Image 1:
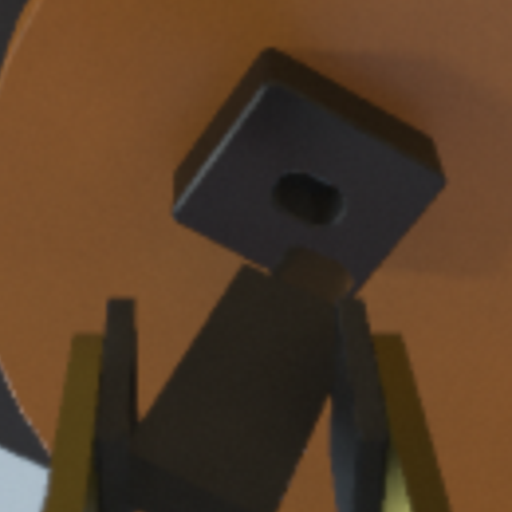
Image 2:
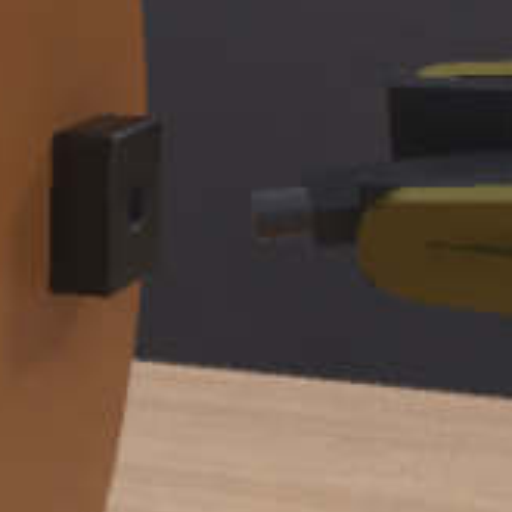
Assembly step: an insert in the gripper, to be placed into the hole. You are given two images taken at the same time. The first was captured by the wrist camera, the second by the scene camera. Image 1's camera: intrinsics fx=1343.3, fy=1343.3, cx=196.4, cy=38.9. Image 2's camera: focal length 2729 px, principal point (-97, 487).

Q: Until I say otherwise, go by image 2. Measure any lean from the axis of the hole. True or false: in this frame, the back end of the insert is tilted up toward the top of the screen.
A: True
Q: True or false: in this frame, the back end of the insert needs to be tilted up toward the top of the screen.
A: False
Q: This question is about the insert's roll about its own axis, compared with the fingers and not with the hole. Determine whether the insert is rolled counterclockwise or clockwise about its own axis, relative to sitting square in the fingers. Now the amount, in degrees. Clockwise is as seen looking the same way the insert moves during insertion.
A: Clockwise, 16 degrees
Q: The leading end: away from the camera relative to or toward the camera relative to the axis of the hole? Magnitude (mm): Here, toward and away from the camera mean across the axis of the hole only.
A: Away, 1.1 mm
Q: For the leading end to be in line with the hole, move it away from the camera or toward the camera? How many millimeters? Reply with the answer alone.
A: Toward, 1.1 mm
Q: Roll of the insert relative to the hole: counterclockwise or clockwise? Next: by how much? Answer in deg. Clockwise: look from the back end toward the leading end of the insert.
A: Counterclockwise, 16 degrees
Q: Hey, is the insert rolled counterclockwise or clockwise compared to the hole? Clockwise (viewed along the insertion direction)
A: Counterclockwise
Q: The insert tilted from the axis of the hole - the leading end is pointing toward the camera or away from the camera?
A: Toward
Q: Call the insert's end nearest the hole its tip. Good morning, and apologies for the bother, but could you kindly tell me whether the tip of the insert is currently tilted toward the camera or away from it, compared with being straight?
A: Toward
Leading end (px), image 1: (315, 272)
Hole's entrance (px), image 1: (308, 200)
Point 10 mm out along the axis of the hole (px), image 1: (316, 257)
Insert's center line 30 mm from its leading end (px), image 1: (201, 482)
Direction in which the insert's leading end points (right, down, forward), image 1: [0.35, -0.35, 0.87]
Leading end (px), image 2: (253, 217)
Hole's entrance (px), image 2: (137, 205)
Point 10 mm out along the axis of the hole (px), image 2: (218, 210)
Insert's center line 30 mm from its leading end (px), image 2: (506, 184)
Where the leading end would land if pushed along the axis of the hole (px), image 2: (139, 210)
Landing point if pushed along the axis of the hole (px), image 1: (304, 190)
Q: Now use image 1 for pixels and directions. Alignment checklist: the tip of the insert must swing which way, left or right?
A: left
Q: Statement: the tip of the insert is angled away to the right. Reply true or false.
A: true
